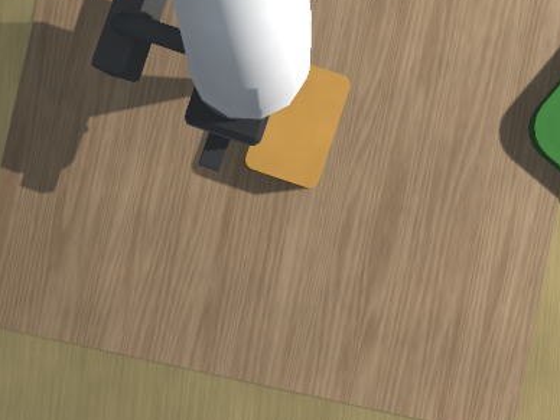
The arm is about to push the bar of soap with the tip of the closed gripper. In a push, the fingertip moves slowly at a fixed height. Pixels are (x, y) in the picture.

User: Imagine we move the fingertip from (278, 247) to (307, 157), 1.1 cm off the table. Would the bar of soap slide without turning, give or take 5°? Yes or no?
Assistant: No
